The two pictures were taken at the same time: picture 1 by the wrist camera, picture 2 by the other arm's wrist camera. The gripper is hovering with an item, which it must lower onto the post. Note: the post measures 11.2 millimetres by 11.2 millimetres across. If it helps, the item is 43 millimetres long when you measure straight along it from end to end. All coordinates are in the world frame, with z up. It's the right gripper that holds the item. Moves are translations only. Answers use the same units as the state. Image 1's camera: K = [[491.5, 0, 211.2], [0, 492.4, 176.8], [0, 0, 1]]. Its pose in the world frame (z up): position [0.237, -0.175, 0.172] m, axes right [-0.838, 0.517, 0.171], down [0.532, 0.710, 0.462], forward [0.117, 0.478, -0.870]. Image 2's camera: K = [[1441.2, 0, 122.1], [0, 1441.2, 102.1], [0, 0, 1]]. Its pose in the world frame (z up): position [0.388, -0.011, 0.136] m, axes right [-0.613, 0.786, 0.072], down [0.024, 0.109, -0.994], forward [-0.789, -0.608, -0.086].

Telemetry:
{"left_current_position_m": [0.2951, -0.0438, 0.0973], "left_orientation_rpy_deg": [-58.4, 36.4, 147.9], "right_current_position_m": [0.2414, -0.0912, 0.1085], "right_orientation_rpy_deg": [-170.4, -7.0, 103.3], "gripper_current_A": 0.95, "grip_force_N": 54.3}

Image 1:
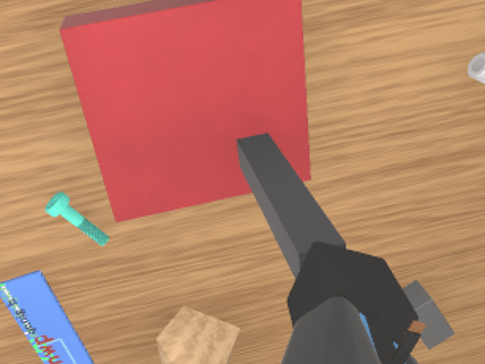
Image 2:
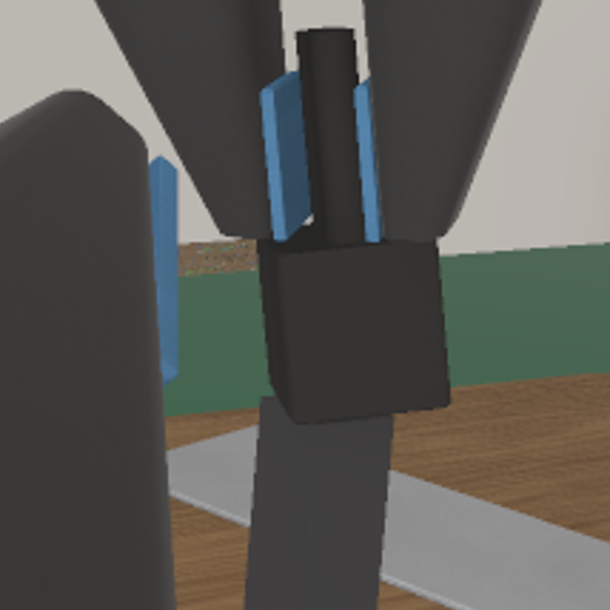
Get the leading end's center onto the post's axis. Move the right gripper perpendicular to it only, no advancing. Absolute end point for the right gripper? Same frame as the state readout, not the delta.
[0.2420, -0.0946, 0.1085]

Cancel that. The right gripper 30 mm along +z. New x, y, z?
[0.2414, -0.0912, 0.1385]
